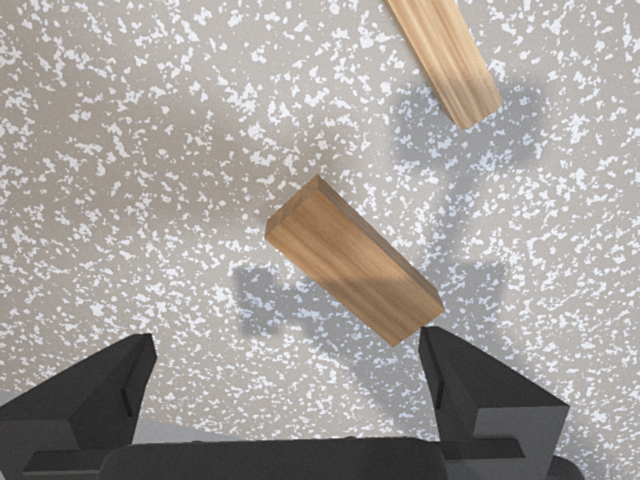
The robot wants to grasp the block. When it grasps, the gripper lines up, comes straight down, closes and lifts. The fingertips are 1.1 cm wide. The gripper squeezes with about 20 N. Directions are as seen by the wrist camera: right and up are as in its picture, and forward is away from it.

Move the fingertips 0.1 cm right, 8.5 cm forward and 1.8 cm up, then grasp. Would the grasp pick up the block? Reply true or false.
false

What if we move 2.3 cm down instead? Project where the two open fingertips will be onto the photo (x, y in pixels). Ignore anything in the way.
(155, 412) and (418, 405)
